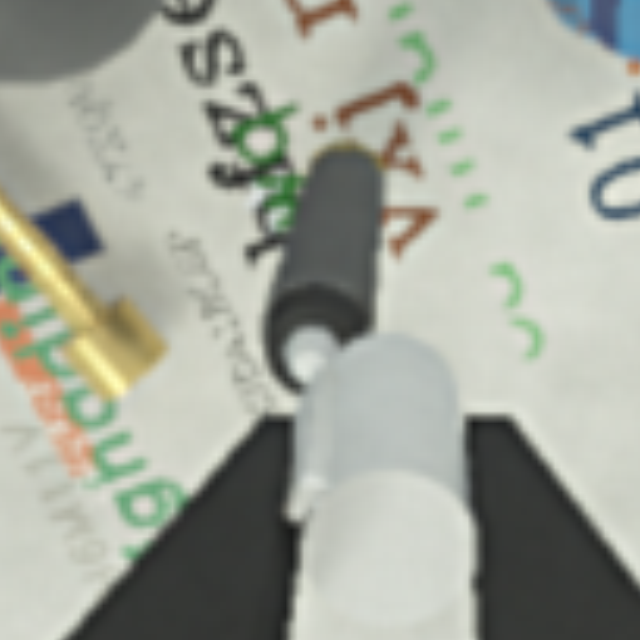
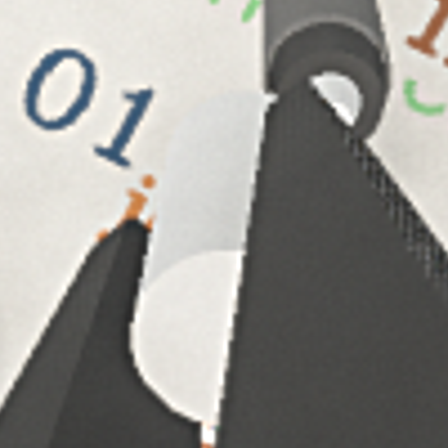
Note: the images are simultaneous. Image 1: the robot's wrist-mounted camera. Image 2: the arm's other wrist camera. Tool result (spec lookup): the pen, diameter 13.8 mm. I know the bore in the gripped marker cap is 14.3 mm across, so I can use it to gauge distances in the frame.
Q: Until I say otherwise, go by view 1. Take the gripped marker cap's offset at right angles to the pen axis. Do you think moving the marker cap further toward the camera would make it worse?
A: No
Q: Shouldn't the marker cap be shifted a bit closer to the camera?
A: Yes
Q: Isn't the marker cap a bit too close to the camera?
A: No
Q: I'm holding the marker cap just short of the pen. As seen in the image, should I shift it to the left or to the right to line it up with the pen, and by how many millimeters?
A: To the left, 10.2 mm
